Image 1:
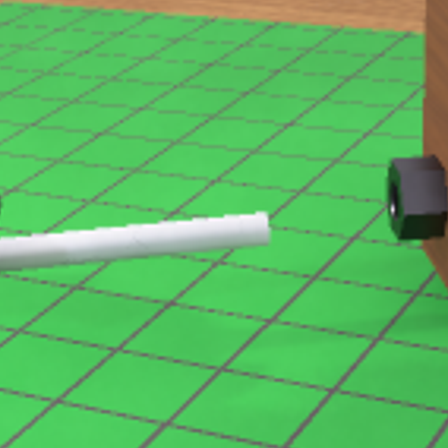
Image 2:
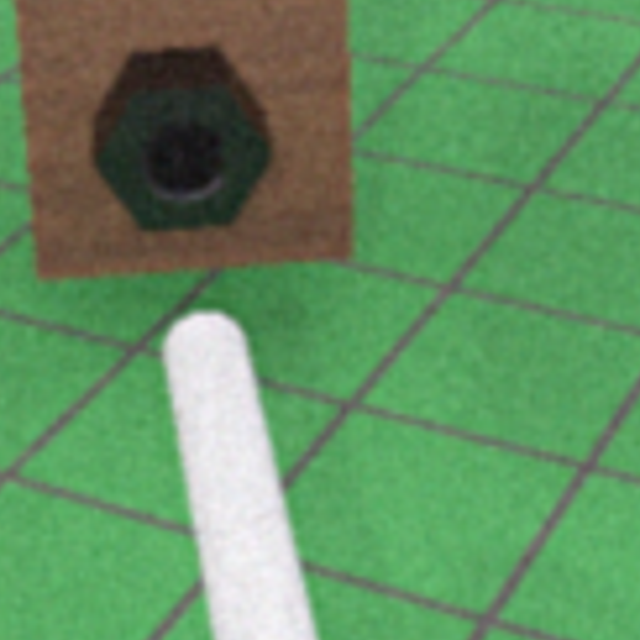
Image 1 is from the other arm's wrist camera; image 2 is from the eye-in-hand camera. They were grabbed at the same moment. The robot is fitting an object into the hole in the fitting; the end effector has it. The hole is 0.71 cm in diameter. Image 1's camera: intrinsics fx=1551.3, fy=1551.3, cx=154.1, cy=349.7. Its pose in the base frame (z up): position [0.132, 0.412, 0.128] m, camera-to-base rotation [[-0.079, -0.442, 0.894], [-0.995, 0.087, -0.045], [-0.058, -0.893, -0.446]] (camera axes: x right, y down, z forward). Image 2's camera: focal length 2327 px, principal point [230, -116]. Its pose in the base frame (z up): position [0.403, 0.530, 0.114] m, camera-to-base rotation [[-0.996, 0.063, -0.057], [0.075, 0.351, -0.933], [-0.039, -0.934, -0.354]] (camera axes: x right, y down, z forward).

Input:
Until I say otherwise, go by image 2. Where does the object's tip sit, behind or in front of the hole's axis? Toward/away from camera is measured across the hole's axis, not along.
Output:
behind
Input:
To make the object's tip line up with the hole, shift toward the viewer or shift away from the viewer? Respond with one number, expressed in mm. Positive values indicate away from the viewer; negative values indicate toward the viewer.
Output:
-3.6
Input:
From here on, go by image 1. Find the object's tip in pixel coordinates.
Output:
[266, 229]
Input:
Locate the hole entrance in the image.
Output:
[394, 200]
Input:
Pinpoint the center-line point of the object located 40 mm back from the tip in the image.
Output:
[51, 250]
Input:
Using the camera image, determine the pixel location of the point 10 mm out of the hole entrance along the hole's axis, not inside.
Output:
[341, 204]
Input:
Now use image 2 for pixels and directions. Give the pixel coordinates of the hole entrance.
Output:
[183, 161]
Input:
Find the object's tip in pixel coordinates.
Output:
[204, 349]
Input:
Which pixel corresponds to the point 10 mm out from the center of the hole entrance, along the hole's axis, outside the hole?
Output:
[190, 217]
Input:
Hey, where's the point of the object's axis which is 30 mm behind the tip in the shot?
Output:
[256, 597]
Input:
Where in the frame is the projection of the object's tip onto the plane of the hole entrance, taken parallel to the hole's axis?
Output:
[186, 198]
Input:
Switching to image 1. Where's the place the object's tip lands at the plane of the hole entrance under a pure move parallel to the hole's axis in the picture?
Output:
[394, 218]
